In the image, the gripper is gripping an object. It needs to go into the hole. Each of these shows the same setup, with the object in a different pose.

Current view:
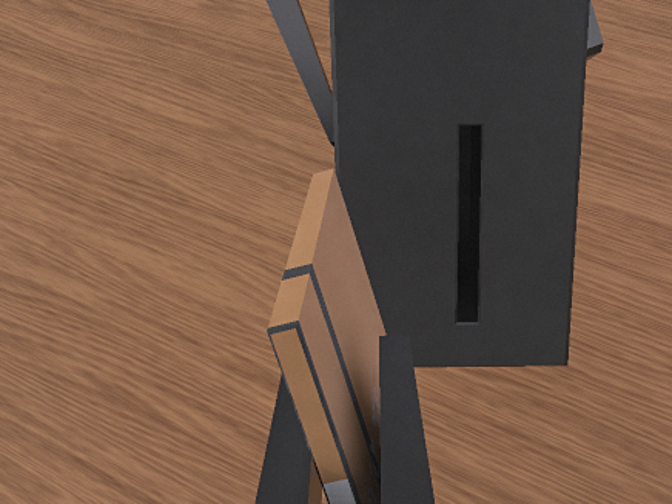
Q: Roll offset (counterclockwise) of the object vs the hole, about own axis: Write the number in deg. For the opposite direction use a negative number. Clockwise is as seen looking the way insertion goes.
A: 15
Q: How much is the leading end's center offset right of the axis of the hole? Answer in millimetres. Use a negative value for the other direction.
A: -12.2
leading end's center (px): [358, 279]
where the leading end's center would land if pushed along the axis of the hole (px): [361, 231]

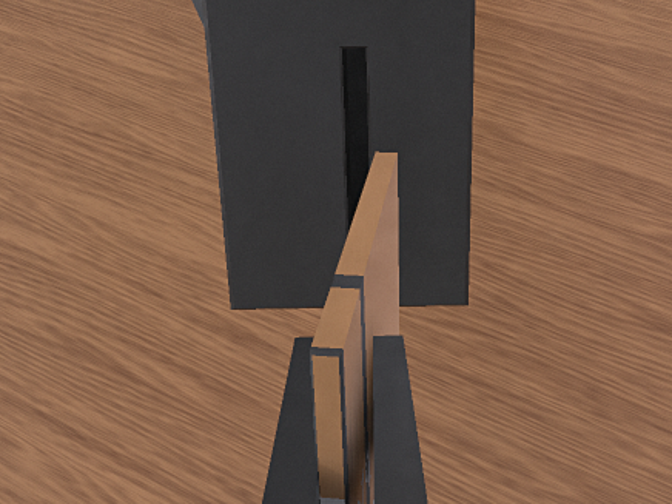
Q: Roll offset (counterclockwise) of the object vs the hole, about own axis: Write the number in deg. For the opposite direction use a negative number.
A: 0
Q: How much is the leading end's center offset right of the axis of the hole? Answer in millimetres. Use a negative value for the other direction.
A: 3.2
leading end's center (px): [388, 261]
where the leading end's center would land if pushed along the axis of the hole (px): [387, 224]

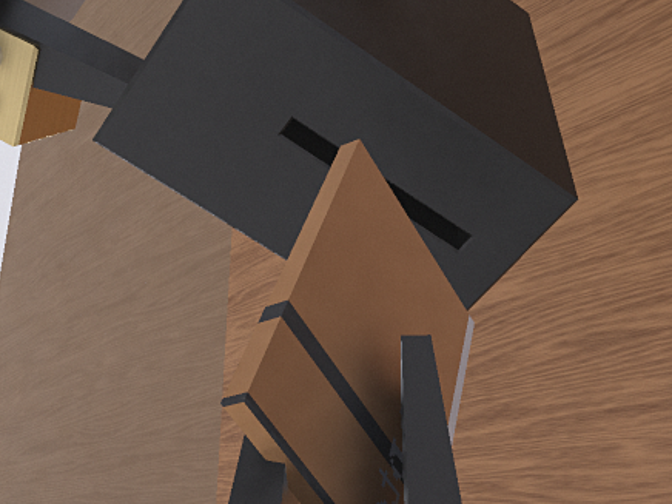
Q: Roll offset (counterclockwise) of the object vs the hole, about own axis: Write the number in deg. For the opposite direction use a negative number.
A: -25
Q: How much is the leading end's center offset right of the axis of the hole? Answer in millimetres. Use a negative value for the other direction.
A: 3.9
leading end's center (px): [411, 237]
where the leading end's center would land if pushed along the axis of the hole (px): [413, 180]

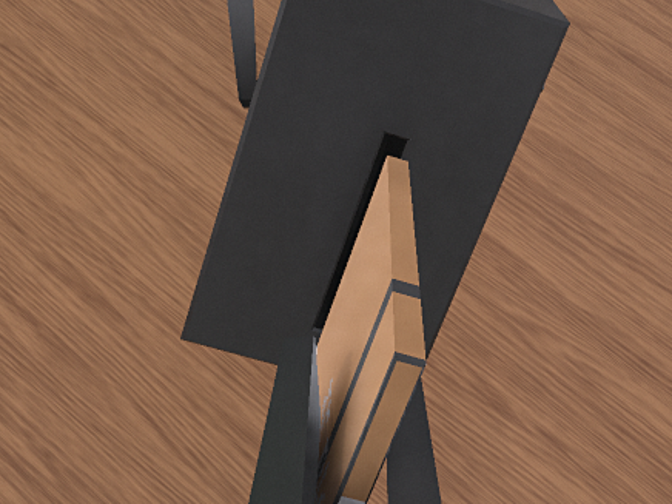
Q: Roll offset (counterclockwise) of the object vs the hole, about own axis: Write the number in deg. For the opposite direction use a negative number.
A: 0
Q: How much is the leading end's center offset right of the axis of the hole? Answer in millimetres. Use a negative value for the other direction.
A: 0.1
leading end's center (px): [359, 261]
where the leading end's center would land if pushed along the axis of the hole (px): [359, 239]

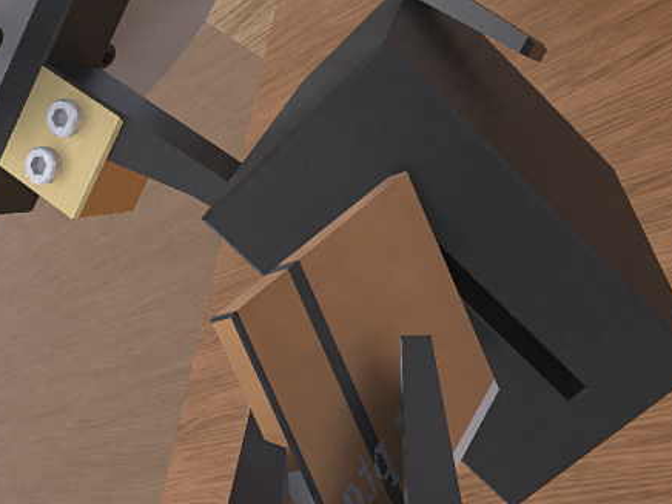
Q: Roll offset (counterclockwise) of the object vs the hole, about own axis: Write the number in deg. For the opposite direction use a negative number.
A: -20
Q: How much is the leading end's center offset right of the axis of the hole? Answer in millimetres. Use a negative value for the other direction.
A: -5.2
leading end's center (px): [444, 283]
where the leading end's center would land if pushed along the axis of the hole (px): [445, 274]

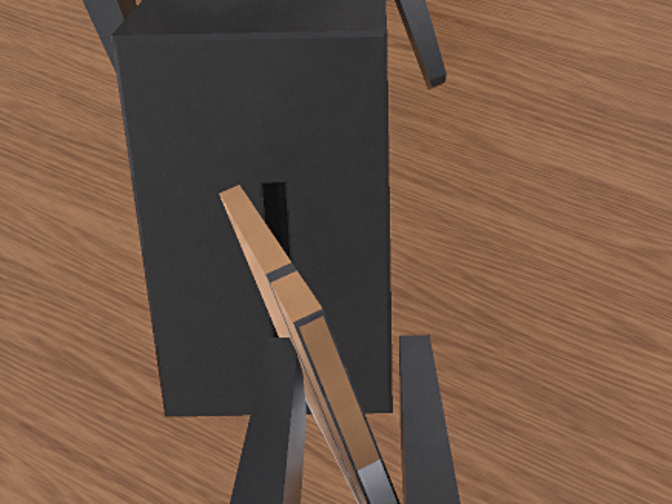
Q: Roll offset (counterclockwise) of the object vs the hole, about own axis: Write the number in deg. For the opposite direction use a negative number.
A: 16
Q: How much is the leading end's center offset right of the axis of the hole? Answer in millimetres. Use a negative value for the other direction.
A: -0.7
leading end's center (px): [272, 293]
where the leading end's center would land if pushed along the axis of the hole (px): [279, 256]
